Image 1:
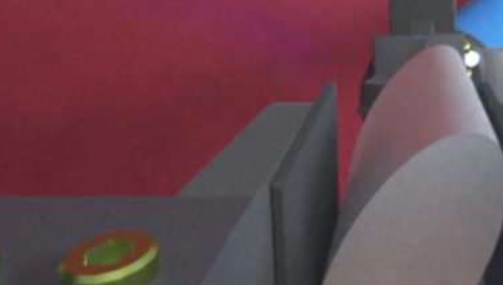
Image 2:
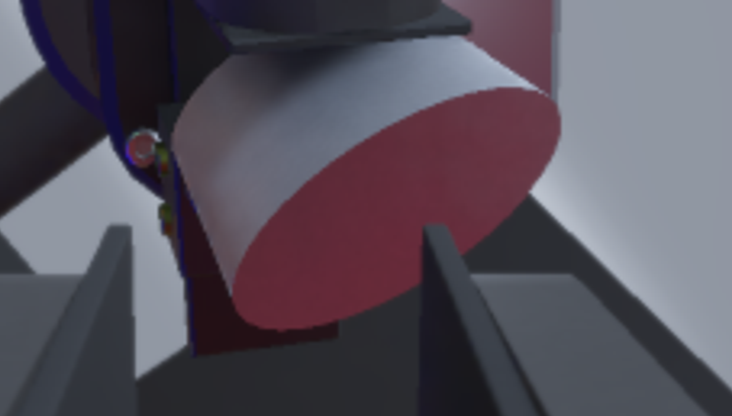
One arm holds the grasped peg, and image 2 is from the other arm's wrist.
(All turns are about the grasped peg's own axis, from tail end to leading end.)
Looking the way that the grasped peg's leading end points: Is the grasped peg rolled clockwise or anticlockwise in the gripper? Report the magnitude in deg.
29° clockwise
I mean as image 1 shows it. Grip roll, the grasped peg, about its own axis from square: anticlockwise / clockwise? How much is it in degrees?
29° clockwise
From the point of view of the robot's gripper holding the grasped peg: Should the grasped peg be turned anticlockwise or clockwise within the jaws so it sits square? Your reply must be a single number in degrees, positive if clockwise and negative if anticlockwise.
-29
